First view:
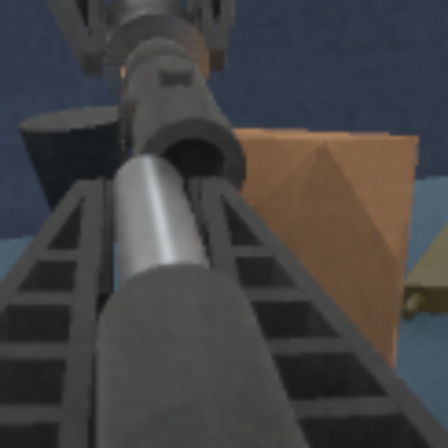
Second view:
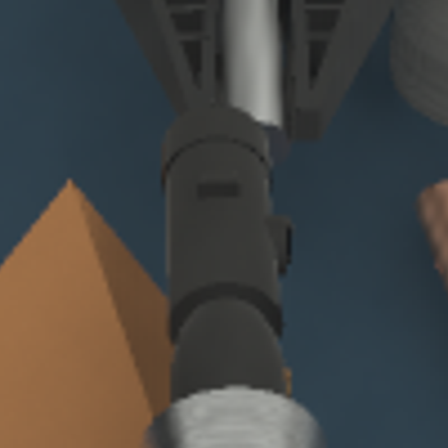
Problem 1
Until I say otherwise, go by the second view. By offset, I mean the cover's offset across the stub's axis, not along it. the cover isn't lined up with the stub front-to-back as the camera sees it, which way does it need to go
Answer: back, away from the camera

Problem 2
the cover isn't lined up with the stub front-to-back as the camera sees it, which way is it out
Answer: forward, toward the camera

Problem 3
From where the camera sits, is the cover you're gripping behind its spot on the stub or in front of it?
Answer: In front

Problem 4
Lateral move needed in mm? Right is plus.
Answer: 6.5 mm

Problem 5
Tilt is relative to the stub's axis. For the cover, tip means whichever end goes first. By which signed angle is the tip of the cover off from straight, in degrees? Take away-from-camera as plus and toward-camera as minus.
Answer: +6°

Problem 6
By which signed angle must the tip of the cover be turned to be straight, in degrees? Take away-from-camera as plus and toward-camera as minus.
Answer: -6°

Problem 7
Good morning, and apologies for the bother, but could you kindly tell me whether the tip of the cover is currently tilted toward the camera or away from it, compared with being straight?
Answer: Away
